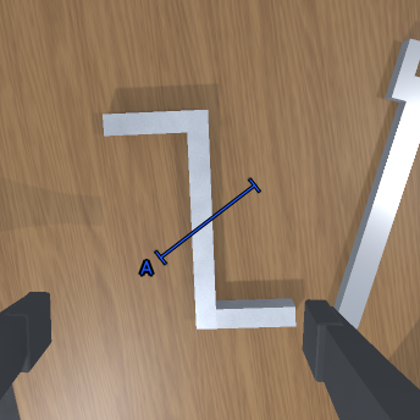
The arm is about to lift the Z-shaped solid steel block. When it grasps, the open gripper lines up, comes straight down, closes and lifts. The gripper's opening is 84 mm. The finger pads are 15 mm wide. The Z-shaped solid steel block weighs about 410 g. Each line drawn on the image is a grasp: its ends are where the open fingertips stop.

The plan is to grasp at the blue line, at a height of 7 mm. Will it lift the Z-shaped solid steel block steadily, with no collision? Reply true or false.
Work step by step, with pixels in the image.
Open fingertips: [160, 257] and [254, 185]
Way in: clear.
The fingers overlap it by 7 mm from their tips.
Width at the pads: 28 mm
Once gripped, the pads press on it head-on.
Weight: about 410 g
Center of mass: [202, 221], 4 mm horizontally from the middle of where it's gripped
The pads can hold that.
Answer: true
